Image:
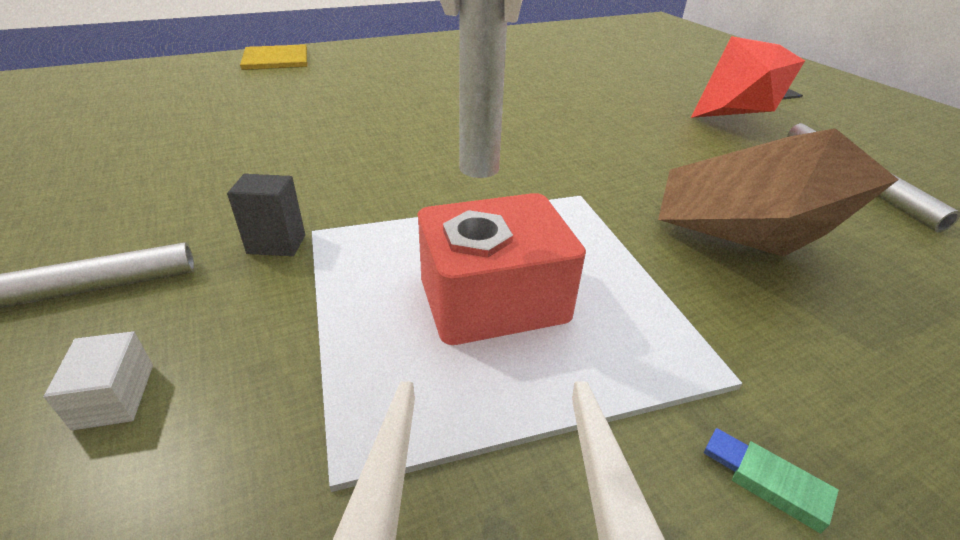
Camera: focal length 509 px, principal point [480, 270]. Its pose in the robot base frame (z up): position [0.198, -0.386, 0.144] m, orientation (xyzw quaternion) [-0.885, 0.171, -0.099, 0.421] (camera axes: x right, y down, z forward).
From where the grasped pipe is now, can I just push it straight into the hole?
Yes. It's lined up and straight, so push it straight in.
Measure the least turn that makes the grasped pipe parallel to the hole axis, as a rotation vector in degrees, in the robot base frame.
[0, 1, 0]
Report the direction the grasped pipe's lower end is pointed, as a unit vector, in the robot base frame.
[0.01, 0.01, -1.00]
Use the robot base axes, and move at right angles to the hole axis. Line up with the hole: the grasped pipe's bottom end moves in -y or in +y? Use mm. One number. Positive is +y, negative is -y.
0.0
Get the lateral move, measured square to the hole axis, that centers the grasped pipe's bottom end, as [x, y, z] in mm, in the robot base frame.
[0.1, 0.0, 0.0]
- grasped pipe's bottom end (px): [479, 168]
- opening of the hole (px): [477, 228]
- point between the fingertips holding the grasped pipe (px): [483, 9]
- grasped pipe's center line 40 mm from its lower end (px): [482, 40]
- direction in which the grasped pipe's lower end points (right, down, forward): [-0.03, 0.77, 0.63]
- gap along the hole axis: 24.2 mm
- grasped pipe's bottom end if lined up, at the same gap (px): [479, 168]
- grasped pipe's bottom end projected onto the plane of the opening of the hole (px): [477, 228]
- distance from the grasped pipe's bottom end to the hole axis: 0.1 mm
